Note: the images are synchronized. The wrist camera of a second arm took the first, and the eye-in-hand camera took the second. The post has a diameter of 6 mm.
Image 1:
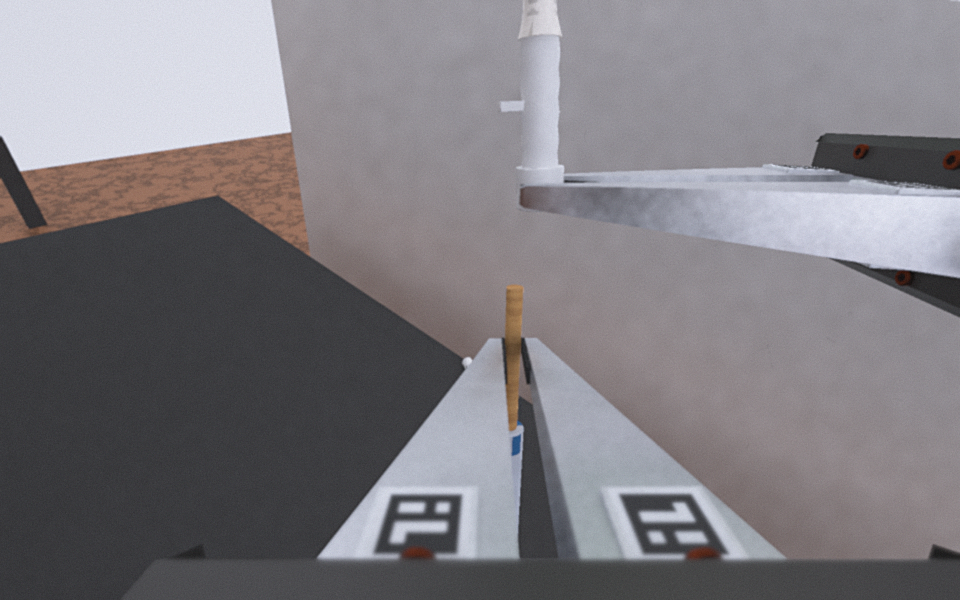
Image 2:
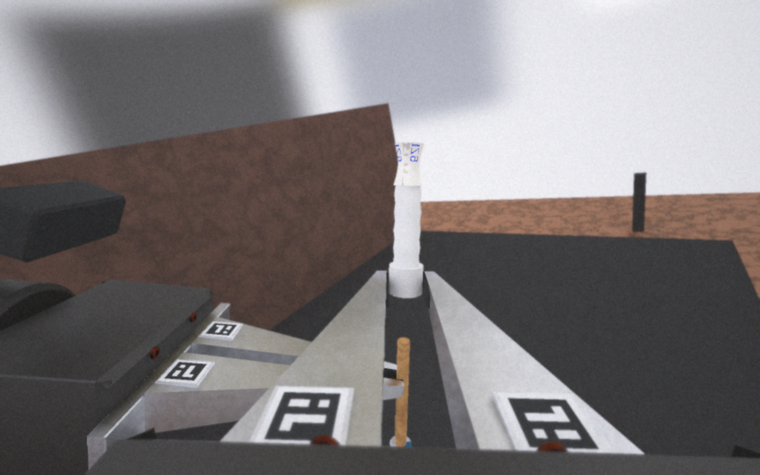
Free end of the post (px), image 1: [514, 287]
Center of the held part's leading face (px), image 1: [539, 207]
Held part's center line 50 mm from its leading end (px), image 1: [539, 31]
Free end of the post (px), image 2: [403, 340]
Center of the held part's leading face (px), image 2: [405, 292]
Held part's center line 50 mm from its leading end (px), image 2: [408, 181]
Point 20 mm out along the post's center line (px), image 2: [404, 303]
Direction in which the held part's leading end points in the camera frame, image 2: [-0.01, 0.98, 0.17]
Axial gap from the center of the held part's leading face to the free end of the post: 28.4 mm
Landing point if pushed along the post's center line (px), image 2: [403, 348]
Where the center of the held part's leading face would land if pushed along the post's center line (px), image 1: [534, 288]
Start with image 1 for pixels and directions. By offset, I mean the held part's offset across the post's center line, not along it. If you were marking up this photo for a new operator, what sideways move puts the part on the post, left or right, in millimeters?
Left, 7.0 mm
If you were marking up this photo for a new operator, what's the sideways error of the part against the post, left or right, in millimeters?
Right, 7.0 mm
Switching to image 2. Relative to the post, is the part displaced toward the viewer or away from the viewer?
Toward the viewer
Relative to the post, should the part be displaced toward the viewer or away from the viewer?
Away from the viewer
